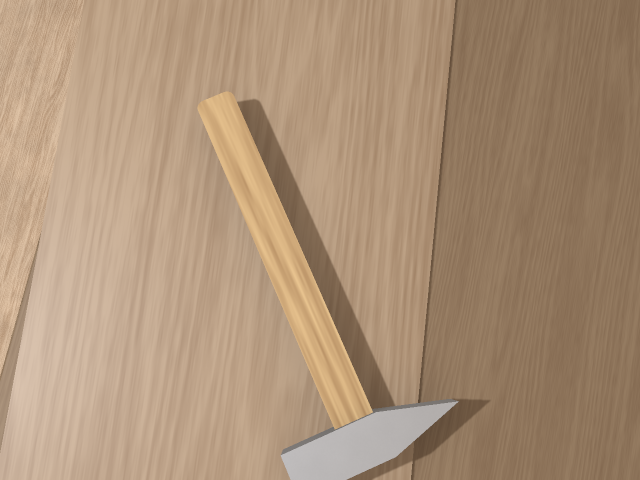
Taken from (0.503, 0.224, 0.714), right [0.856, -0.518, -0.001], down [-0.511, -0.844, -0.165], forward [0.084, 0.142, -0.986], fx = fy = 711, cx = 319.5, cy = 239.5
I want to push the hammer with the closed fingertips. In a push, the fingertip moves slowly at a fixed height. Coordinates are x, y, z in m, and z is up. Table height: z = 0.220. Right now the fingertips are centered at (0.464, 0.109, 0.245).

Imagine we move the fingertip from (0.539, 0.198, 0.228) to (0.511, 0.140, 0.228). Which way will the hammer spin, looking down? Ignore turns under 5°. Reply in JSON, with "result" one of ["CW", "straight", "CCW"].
{"result": "CW"}
